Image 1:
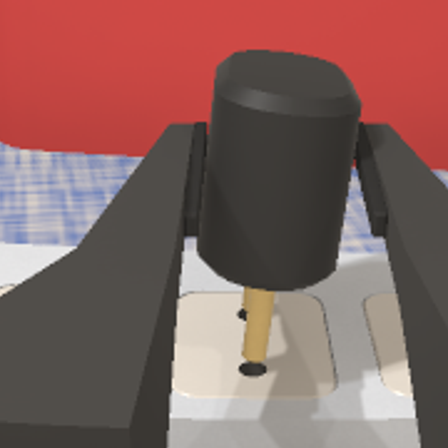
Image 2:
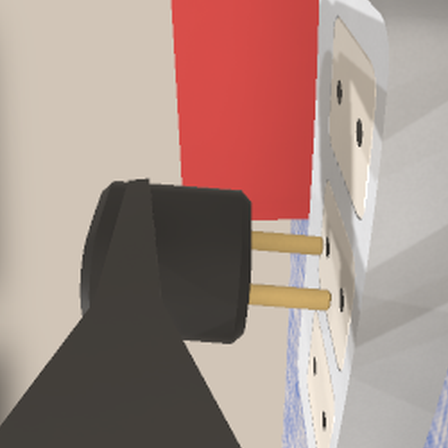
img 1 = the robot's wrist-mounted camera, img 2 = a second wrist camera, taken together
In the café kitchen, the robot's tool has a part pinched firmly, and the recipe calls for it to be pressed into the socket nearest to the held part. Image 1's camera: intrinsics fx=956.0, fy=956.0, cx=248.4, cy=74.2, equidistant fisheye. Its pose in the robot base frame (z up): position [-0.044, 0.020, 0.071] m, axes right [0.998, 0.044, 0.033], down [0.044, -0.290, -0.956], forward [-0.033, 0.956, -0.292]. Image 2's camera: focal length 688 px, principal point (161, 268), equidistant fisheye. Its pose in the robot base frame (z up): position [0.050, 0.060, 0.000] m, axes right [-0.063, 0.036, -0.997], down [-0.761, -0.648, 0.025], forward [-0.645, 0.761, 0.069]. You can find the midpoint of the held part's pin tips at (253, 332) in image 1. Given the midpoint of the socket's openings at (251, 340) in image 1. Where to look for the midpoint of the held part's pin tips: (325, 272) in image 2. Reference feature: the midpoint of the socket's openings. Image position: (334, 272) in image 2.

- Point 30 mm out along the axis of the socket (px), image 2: (196, 276)

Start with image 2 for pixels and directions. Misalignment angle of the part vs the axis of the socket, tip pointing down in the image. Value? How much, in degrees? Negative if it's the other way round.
6
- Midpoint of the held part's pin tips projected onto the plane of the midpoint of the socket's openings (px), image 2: (334, 271)
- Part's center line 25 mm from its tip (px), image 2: (210, 262)
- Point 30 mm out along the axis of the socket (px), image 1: (256, 195)

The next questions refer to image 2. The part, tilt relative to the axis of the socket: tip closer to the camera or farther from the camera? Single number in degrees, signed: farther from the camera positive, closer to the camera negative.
0

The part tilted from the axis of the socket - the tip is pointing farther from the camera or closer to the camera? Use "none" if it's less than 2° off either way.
none

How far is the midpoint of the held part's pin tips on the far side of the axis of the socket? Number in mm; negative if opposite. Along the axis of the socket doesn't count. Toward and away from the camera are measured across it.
-0.3
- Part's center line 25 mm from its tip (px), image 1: (269, 209)

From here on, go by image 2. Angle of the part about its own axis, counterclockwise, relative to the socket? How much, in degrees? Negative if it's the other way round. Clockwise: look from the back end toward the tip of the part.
-1

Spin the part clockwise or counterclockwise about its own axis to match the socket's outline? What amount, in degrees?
1° counterclockwise
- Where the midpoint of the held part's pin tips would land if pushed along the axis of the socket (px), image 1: (252, 340)

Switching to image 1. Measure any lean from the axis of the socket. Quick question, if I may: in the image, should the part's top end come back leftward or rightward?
It should come back 5° leftward.

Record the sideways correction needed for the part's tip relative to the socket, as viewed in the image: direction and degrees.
Right, 5°
